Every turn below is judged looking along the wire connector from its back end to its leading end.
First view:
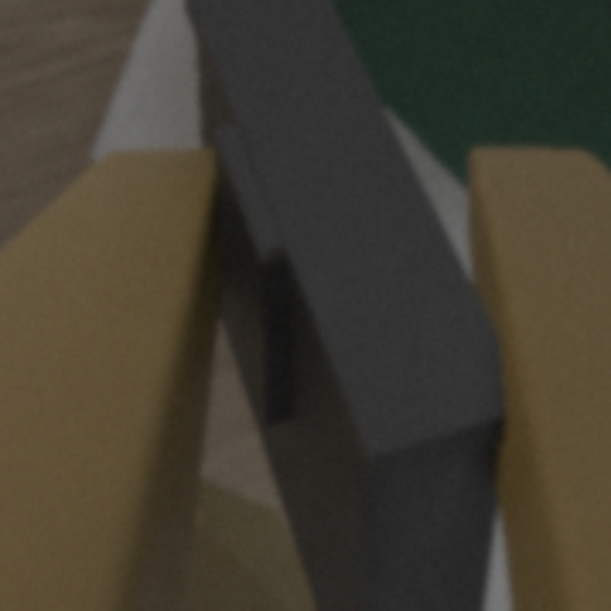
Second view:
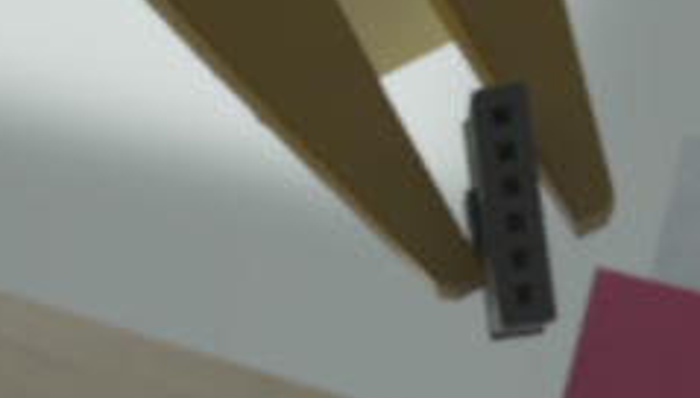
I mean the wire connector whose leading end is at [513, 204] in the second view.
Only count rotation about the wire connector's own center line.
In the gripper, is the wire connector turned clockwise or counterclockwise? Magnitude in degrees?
19 degrees counterclockwise

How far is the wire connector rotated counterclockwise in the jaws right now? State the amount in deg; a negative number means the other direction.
19
